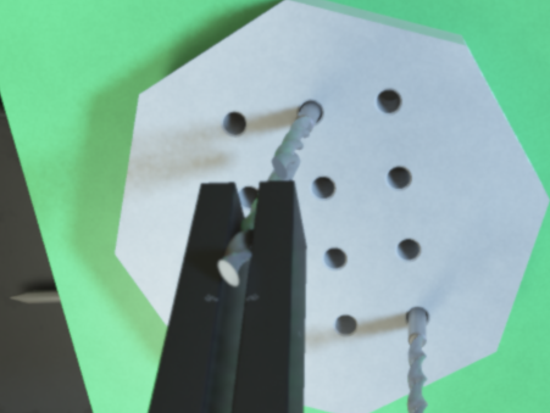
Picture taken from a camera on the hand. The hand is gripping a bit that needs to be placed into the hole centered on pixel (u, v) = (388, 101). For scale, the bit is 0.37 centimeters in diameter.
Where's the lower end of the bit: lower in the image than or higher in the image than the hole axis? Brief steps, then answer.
Leading end at (290, 160), hole at (388, 101)
Gap along the axis ≈ 15.5 mm
Pushed straight in, it lands at (300, 141)
Its miss has a component of 41.3 px toward the bottom of the picture
Scale that way ≈ 5.08 px/mm
Offset = 41.3 / 5.08 = 8.1 mm
=> lower
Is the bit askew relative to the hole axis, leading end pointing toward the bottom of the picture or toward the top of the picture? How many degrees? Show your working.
Leading end at (290, 160)
50 mm back along its center line: (239, 253)
If it were straight, that would be at (240, 255)
The difference has a component of 1.0 px toward the top of the picture
At about 7.24 px/mm, that's 1.0 / 7.24 = 0.1 mm
Its rear end leans asin(0.1 / 50) = 0° that way
=> 0°
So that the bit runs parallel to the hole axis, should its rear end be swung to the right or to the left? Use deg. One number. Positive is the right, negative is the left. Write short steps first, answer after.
Leading end at (290, 160)
50 mm back along its center line: (239, 253)
If it were straight, that would be at (240, 255)
The difference has a component of 1.2 px to the left
At about 7.61 px/mm, that's 1.2 / 7.61 = 0.2 mm
Its rear end leans asin(0.2 / 50) = 0° that way
=> 0
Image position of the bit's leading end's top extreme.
(290, 150)
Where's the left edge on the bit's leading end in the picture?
(280, 160)
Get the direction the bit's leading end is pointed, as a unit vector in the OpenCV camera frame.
[0.09, -0.37, 0.92]
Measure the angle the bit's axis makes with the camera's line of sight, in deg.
16
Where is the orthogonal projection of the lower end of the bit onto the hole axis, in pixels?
(385, 117)
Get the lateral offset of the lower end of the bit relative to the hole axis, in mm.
18.9
